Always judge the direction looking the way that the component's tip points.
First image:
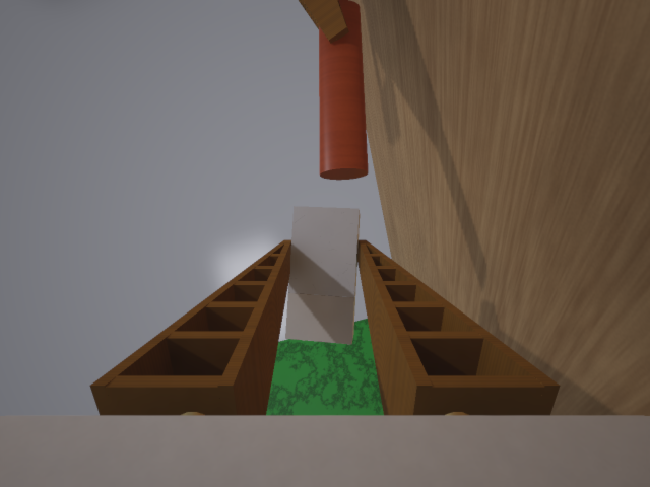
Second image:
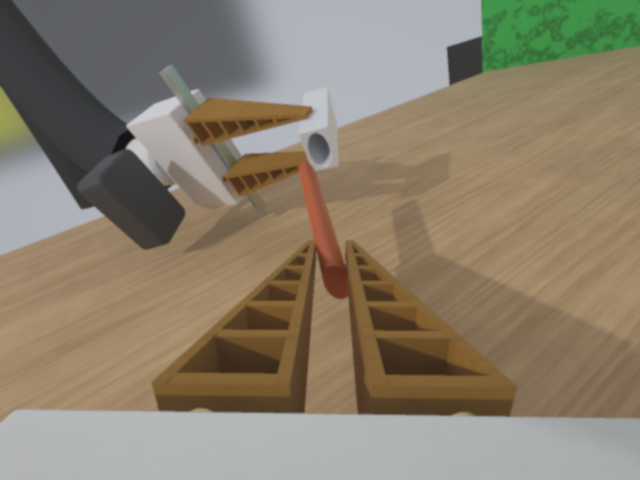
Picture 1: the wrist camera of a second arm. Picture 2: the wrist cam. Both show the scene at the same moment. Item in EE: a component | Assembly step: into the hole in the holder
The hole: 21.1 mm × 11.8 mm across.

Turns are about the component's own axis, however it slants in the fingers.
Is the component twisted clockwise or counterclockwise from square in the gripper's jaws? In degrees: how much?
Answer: Counterclockwise, 17°
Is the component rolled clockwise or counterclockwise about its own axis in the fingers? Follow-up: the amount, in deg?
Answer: Counterclockwise, 17°
